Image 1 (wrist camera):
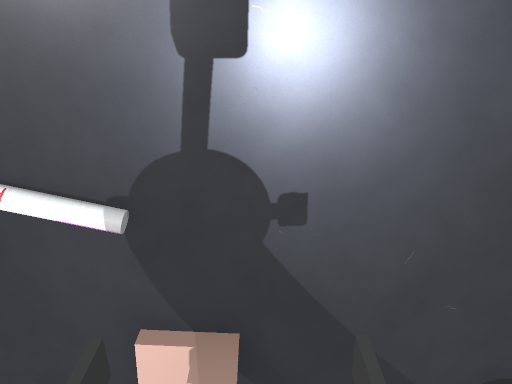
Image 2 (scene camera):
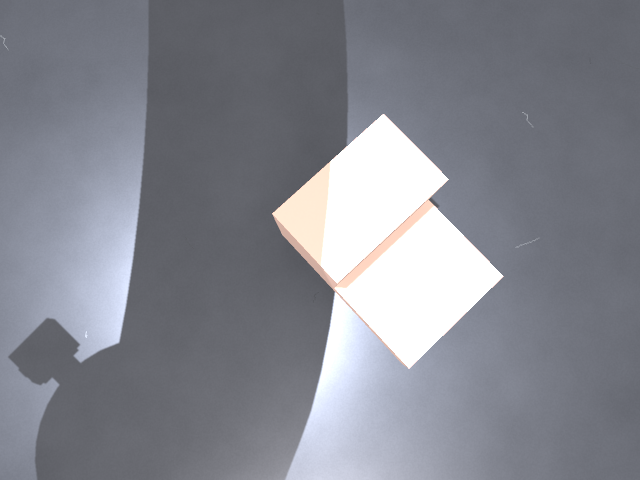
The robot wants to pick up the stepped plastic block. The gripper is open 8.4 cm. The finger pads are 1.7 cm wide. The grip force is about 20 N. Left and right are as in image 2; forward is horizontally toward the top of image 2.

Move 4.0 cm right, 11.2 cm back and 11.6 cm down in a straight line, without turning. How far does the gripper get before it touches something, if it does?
All the way
